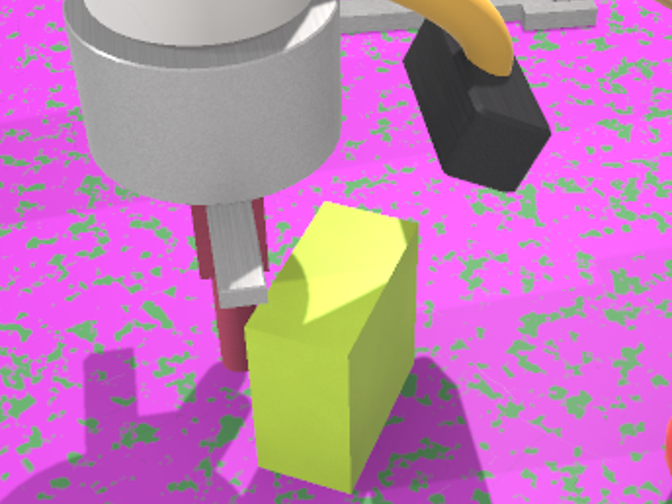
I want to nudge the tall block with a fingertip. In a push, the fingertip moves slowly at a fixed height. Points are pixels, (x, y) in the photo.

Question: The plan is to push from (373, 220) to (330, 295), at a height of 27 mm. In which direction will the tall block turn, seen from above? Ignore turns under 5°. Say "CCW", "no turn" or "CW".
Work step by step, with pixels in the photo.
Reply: In the photo, it goes mostly down.
The center of mass is at (337, 346). Projected to the push's height, it's at (337, 353).
The push's line passes left of the center of mass.
Pushing down, left of the center of mass, turns it counterclockwise.
Answer: CCW
